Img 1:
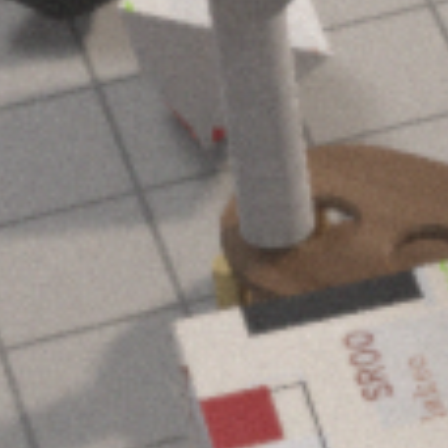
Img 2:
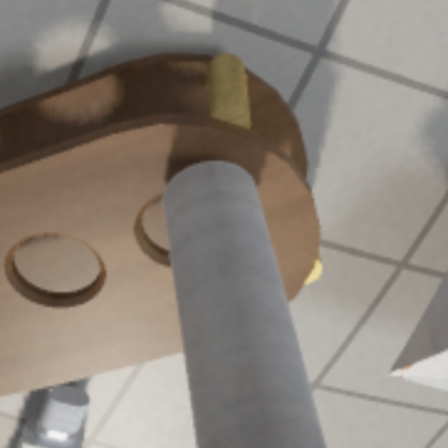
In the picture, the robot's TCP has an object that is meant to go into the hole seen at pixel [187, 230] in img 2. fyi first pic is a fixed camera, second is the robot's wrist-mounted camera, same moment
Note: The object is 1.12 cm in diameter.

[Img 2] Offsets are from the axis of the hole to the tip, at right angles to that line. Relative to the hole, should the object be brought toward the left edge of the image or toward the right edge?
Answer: It should be brought toward the left edge.
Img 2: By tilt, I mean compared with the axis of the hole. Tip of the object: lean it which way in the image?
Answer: Right
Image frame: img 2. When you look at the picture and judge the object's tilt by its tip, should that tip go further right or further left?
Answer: The tip should go further right.
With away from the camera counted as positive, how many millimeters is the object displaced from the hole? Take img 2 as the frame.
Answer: -6 mm
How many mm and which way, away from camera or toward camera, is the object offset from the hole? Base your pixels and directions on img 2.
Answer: 6 mm toward the camera.
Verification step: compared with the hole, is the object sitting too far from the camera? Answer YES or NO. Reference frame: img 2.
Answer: NO
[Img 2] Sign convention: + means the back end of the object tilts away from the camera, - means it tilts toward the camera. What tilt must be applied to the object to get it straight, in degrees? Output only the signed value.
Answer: -4
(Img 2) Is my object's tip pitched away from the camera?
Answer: No.
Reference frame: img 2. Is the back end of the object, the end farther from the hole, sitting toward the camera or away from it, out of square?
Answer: Away from it
